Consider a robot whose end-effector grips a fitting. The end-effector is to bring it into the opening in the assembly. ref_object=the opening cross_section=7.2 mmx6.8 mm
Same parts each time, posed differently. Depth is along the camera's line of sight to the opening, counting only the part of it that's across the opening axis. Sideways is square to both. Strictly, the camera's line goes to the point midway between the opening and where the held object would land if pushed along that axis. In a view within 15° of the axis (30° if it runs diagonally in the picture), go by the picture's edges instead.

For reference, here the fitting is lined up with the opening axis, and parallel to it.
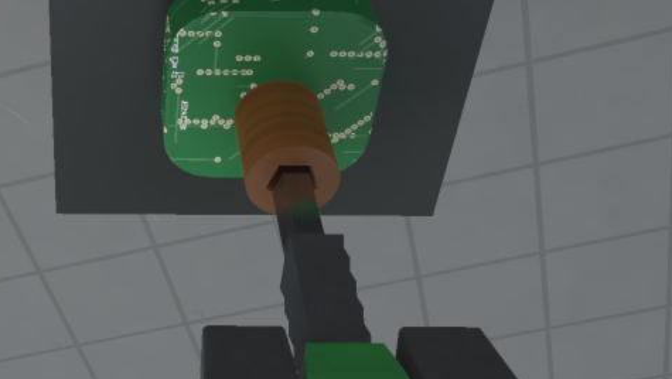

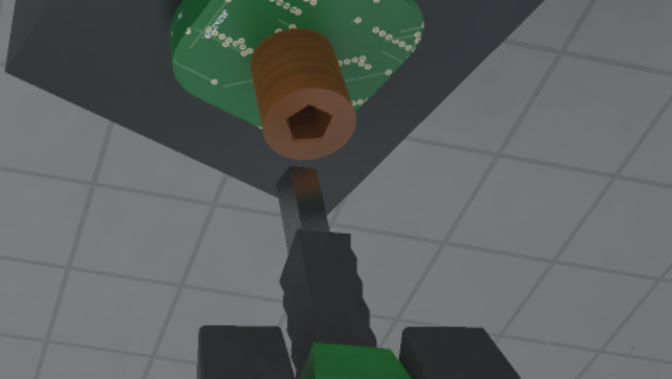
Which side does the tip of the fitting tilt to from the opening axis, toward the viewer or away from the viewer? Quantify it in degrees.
toward, 2 deg
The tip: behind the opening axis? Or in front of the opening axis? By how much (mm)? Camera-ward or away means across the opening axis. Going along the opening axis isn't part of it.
behind, 3.2 mm
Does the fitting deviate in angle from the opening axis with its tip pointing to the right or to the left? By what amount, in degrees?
right, 1 deg
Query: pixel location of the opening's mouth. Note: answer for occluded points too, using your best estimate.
(309, 125)

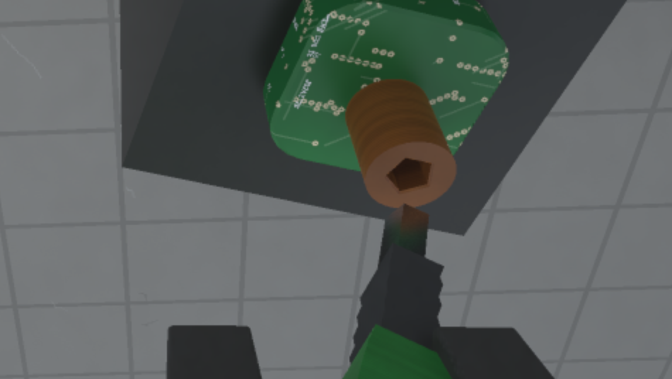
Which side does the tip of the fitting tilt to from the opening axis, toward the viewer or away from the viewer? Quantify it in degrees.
away, 17 deg
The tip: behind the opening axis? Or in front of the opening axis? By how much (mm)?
behind, 0.1 mm
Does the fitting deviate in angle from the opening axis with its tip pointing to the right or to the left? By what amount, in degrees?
right, 14 deg
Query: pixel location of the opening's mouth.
(410, 176)
